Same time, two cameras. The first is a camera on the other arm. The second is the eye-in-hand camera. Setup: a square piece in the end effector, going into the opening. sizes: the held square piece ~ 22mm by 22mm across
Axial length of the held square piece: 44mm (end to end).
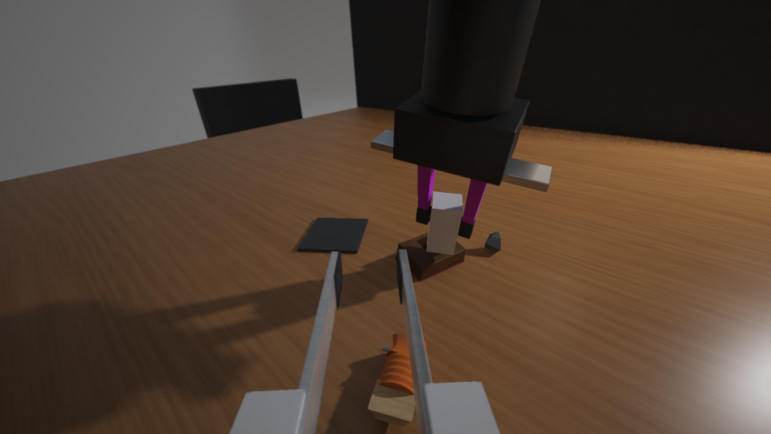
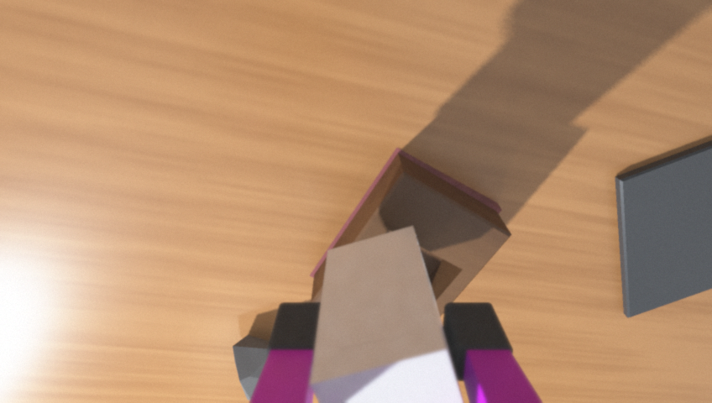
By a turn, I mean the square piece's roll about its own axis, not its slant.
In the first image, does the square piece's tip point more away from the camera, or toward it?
away
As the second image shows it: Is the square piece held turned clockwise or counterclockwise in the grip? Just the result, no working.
counterclockwise
